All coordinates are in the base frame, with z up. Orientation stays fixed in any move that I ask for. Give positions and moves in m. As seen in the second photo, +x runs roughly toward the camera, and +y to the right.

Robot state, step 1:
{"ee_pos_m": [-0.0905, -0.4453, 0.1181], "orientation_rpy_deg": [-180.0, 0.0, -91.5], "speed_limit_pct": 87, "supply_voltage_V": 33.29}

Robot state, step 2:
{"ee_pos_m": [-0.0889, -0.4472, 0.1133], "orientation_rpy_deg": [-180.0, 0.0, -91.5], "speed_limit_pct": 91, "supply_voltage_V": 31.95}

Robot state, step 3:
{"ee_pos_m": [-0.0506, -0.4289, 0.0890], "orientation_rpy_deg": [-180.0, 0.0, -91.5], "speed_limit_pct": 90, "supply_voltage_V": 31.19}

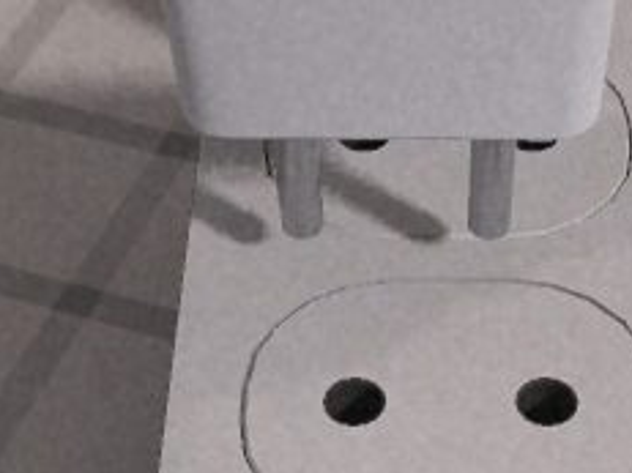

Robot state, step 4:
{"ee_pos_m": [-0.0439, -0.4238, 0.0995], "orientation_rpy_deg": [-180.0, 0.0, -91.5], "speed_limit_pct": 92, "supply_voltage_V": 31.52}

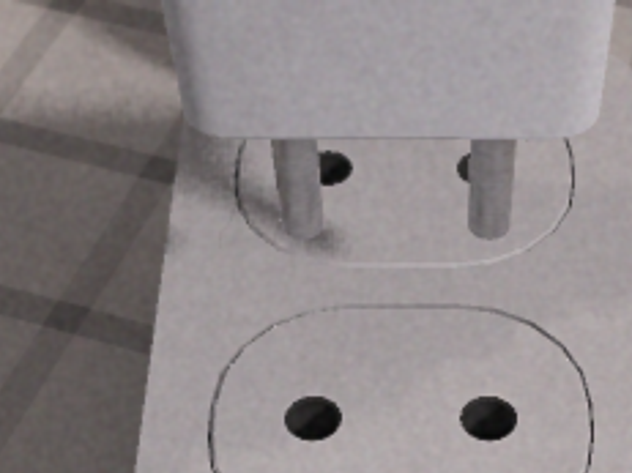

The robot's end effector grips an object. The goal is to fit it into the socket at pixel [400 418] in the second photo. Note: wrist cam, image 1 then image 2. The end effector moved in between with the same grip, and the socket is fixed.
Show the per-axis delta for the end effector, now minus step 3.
[0.0067, 0.0051, 0.0105]
